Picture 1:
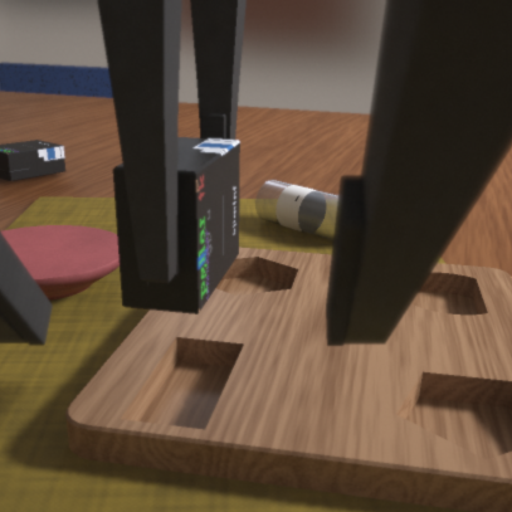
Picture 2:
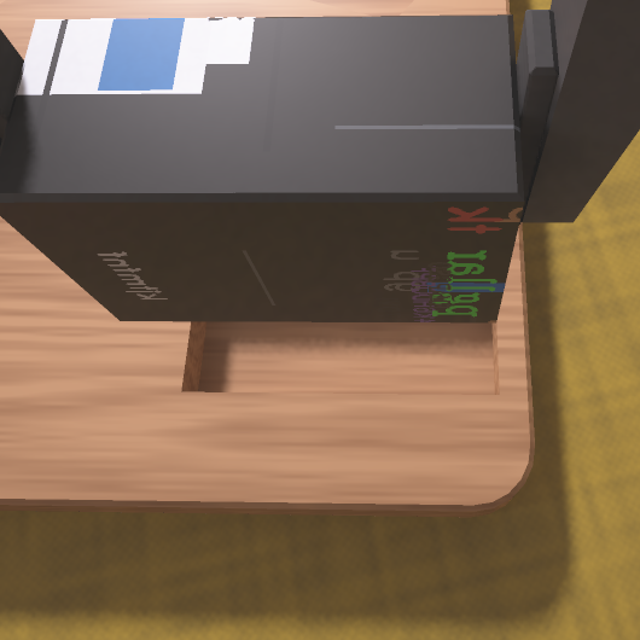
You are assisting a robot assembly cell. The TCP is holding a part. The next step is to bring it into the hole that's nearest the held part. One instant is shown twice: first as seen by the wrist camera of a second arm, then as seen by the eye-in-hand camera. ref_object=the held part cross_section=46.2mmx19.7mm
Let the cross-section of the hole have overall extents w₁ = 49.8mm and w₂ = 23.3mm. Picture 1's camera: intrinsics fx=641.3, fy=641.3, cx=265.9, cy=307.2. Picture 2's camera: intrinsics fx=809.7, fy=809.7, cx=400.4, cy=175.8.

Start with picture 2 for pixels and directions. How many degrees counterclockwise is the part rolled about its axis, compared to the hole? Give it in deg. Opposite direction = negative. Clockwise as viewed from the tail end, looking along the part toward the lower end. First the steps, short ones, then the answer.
Across its lower end, its midline runs from [139, 248] to [488, 249]
Matched to the hole, that would run from [139, 248] to [488, 249]
So it's rolled about 0°
Final answer: 0
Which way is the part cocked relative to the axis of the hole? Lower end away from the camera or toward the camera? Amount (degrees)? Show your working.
Lower end at [312, 248]
30 mm back along its center line: [270, 129]
If it were straight, that would be at [273, 129]
The difference has a component of 0.8 px away from the camera
At about 8.89 px/mm, that's 0.8 / 8.89 = 0.1 mm
Its tail end leans asin(0.1 / 30) = 0° that way
Final answer: 0°
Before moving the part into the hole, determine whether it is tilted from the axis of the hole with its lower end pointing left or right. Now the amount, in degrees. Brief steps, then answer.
Lower end at [312, 248]
30 mm back along its center line: [270, 129]
If it were straight, that would be at [273, 129]
The difference has a component of 2.1 px left
At about 10.56 px/mm, that's 2.1 / 10.56 = 0.2 mm
Its tail end leans asin(0.2 / 30) = 0° that way
Final answer: 0°
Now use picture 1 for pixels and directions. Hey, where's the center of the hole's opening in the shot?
[189, 377]
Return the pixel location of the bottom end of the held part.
[186, 279]
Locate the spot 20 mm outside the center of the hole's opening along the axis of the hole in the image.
[187, 316]
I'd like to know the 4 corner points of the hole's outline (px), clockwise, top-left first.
[176, 336], [244, 343], [205, 429], [120, 419]
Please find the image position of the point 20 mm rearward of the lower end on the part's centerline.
[185, 209]
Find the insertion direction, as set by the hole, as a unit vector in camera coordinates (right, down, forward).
[-0.02, 0.91, 0.41]
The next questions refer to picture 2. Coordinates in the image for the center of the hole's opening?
[343, 321]
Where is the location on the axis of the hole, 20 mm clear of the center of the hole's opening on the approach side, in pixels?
[329, 278]
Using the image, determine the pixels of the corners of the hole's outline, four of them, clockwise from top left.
[200, 253], [493, 254], [499, 394], [181, 391]
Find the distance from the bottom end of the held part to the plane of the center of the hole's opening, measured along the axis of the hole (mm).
31.1
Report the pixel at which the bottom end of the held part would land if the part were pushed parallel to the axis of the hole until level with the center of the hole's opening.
[336, 321]
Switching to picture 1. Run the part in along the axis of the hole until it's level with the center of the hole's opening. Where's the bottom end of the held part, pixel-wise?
[189, 375]
